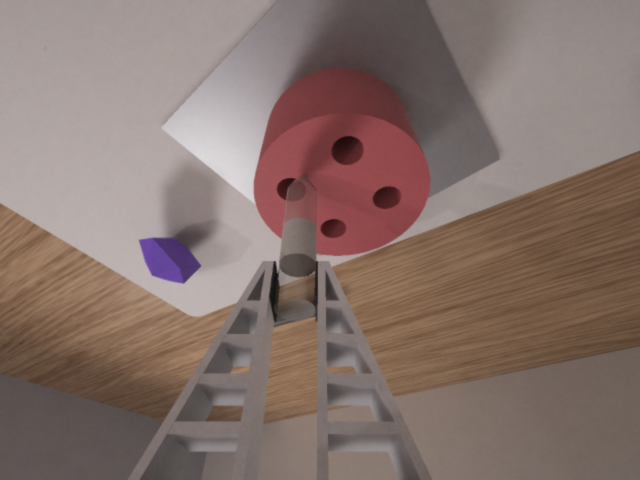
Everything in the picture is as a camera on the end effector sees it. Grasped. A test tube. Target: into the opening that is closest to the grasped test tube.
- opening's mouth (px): [291, 190]
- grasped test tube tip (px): [303, 177]
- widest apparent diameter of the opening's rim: 29 px
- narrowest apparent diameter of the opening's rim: 23 px
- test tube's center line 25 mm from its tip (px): [301, 205]
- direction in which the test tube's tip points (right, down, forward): [0.00, -0.72, 0.70]
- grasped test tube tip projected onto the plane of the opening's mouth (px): [303, 176]
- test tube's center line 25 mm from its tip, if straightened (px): [301, 205]
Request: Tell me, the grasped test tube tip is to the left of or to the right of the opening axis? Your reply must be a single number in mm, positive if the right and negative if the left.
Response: 6
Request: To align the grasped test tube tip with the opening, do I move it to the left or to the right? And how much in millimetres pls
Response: 6 mm left
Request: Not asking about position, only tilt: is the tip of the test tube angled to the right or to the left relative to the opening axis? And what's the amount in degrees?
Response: 0°
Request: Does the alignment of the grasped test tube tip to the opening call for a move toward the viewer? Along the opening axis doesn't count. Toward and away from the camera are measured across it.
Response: no
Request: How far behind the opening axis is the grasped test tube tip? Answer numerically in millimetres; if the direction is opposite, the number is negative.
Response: -10
